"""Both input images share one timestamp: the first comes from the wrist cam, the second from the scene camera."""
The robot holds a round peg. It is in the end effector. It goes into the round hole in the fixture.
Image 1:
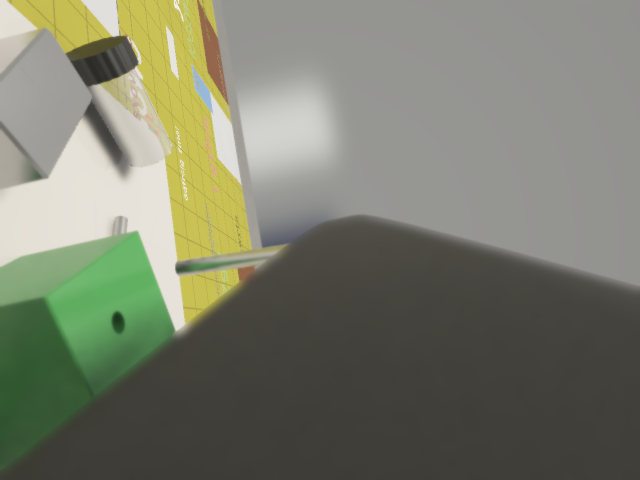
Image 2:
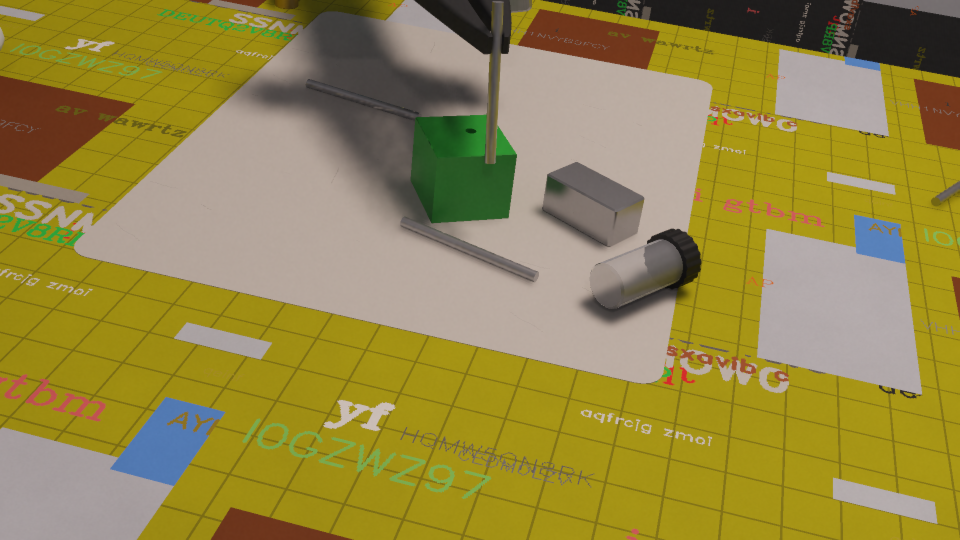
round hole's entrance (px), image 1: [118, 322]
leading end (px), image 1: [179, 268]
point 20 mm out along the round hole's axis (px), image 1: [200, 305]
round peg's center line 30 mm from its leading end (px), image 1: [267, 255]
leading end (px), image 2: [489, 162]
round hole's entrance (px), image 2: [470, 130]
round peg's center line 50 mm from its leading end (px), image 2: [495, 52]
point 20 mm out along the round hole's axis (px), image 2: [474, 92]
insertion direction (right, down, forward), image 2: [-0.10, 0.83, 0.54]
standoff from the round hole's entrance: 2.4 mm
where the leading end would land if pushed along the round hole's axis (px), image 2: [489, 167]
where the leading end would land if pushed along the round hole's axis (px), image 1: [172, 270]

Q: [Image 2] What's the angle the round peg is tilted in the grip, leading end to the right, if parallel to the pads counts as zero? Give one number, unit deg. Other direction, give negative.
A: 0

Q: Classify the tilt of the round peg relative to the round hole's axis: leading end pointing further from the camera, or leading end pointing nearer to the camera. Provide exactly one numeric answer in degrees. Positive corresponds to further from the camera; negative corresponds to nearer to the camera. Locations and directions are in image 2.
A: -10

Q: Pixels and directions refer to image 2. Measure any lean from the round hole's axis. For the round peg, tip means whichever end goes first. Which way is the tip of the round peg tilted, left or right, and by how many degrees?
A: Right, 4 degrees

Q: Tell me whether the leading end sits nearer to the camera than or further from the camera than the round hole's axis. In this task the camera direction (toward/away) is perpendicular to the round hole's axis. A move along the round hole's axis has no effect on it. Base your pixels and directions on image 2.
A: nearer

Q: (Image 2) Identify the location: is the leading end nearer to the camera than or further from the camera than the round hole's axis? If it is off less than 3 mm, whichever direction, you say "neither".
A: nearer

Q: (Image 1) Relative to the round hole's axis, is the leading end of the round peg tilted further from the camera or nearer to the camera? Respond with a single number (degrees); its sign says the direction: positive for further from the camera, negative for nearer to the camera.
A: 10
